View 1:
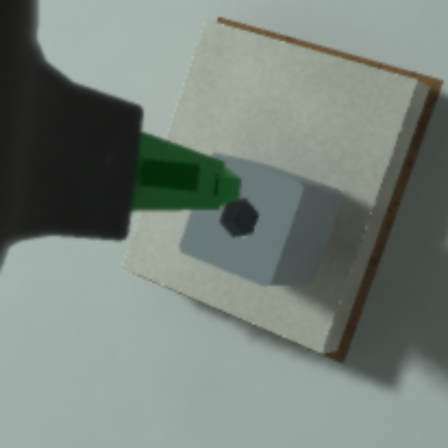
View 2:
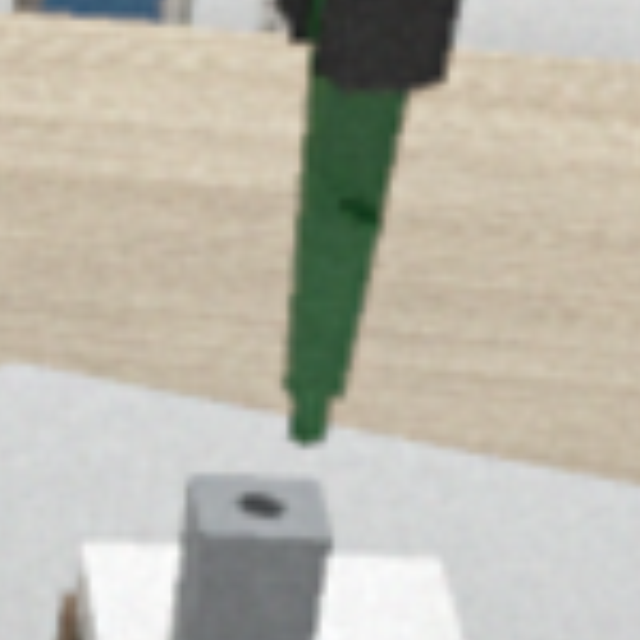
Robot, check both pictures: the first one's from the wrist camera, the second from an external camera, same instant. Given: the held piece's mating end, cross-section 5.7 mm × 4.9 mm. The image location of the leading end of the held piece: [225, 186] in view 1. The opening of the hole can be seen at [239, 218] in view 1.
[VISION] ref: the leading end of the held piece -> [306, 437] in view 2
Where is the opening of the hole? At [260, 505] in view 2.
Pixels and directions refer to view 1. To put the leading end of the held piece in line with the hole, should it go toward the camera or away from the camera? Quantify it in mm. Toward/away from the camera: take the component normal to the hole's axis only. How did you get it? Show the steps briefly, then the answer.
View 1: tip at [225, 186], hole at [239, 218]
View 2: tip at [306, 437], hole at [260, 505]
Let g be the gap along the axis, d the offset away from view 1's camera, and s the offset downward in view 1
s ≈ -4.5 mm
In view 1 it looks 2.4 mm out along the axis: 0.35 g + 0.94 d + 0.03 s = 2.4
In view 2 it looks 9.5 mm out along the axis: 0.88 g + 0.44 d - 0.18 s = 9.5
Solving: g = 10.5 mm, d = -1.2 mm
So: Away, 1.2 mm
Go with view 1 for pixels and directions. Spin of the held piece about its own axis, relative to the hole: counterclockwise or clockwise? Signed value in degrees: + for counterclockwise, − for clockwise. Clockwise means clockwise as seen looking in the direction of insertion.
13
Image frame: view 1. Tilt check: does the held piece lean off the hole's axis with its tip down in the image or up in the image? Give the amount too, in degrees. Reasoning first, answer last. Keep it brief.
Tip at [225, 186]
20 mm back along its center line: [172, 178]
If it were straight, that would be at [172, 178]
The difference has a component of 0.0 px up in the image
At about 7.32 px/mm, that's 0.0 / 7.32 = 0.0 mm
Its tail end leans asin(0.0 / 20) = 0° that way
So: 0 degrees
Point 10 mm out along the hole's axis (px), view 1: [216, 215]
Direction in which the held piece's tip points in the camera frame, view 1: [0.52, 0.11, 0.85]
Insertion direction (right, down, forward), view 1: [0.52, 0.11, 0.85]
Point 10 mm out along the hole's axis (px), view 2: [269, 438]
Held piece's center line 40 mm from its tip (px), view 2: [347, 158]
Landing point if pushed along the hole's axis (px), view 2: [296, 507]
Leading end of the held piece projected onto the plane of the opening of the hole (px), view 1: [250, 190]
